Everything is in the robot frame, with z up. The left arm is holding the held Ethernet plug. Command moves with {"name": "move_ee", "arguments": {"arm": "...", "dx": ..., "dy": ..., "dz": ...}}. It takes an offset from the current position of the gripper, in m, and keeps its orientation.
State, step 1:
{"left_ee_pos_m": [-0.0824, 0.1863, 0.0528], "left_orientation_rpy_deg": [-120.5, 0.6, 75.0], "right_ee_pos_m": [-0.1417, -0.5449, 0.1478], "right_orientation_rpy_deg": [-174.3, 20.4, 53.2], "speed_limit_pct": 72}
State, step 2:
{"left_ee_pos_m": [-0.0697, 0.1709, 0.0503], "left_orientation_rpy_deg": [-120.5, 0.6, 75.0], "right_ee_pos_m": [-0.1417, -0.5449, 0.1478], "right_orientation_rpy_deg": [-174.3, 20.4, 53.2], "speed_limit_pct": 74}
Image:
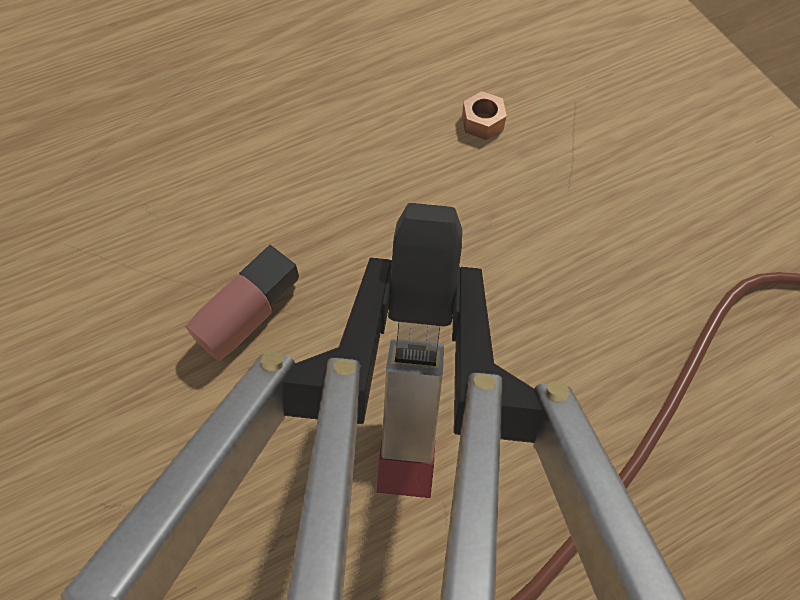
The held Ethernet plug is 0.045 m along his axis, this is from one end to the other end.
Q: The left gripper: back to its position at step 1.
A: {"name": "move_ee", "arguments": {"arm": "left", "dx": -0.0127, "dy": 0.0154, "dz": 0.0025}}
